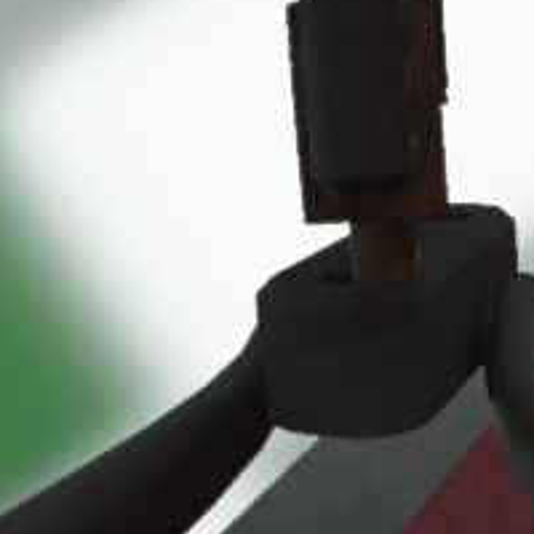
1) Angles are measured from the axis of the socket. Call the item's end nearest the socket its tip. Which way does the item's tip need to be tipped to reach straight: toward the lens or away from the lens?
Toward the lens, by 2°.

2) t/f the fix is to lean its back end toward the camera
false

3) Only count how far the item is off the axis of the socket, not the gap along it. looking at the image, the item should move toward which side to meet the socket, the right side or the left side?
the right side

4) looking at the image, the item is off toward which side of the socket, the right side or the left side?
the left side

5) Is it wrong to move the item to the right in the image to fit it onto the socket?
No

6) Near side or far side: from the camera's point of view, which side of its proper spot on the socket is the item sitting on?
Near side

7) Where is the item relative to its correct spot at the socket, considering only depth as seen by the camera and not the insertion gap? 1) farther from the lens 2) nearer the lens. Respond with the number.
2

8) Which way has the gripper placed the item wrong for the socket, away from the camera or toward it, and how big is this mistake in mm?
Toward the camera, 9.5 mm.
